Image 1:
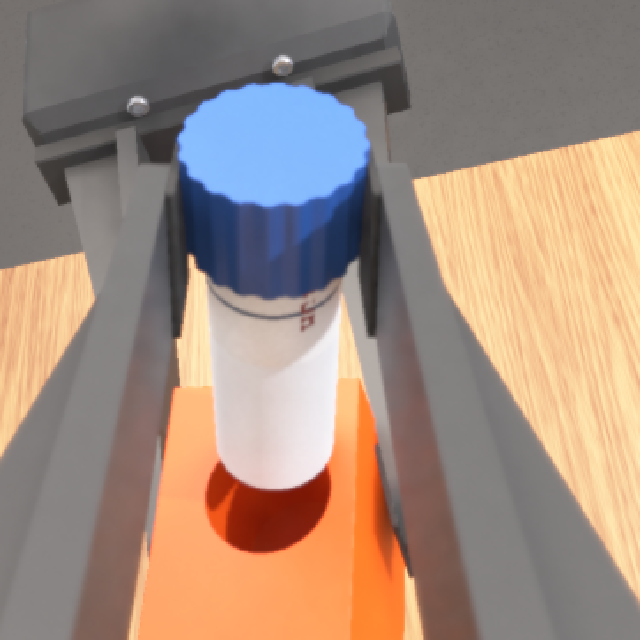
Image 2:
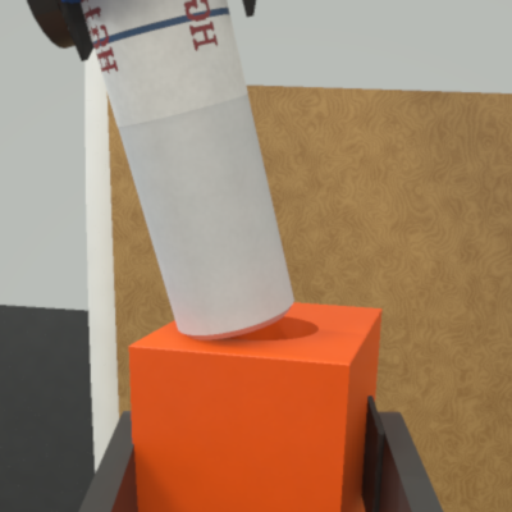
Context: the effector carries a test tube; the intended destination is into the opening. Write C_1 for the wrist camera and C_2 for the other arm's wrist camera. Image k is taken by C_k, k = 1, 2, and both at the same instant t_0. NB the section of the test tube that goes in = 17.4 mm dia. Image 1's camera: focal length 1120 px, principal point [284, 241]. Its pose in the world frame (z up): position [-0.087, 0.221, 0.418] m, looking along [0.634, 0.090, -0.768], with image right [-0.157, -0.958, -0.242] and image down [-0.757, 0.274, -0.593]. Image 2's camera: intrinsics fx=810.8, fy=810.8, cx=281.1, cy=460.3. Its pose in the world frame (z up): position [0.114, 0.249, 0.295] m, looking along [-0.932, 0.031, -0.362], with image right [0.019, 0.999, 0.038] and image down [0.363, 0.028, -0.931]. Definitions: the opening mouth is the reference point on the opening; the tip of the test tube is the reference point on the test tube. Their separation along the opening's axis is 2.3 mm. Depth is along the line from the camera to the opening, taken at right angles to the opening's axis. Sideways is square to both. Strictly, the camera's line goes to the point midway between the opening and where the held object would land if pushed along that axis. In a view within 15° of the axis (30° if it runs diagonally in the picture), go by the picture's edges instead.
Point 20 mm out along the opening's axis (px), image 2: [258, 189]
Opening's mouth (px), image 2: [255, 326]
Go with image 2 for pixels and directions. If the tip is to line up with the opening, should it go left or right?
Right
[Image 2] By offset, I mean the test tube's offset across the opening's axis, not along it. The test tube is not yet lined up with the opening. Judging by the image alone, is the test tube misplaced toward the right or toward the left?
Toward the left
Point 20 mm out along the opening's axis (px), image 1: [230, 427]
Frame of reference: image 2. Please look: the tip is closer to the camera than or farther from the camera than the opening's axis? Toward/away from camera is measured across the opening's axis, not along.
Closer
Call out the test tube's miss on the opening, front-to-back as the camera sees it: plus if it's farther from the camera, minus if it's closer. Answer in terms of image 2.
-6 mm
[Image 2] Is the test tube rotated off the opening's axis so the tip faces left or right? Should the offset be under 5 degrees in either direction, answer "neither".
Right
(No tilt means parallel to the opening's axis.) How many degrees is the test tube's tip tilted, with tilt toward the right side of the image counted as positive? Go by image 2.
15°
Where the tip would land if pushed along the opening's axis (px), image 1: [278, 450]
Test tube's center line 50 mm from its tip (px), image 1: [273, 196]
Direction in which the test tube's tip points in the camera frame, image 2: [0.22, 0.87, 0.44]
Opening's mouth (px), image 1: [267, 490]
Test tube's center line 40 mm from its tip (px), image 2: [157, 13]
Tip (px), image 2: [237, 319]
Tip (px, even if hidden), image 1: [274, 443]
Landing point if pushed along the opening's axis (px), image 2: [237, 334]
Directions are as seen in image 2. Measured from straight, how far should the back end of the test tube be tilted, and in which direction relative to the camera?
5°, away from the camera
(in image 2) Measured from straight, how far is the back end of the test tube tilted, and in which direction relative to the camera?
5°, toward the camera
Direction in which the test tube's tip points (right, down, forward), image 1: [0.00, 0.71, 0.70]
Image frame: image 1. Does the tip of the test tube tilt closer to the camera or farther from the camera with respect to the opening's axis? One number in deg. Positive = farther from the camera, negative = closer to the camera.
-1
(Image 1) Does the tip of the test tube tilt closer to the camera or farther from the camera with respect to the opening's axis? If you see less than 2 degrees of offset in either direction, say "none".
none
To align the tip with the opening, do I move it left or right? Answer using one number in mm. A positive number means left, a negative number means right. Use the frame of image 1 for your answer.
4
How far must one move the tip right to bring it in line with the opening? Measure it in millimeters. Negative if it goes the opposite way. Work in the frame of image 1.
-4
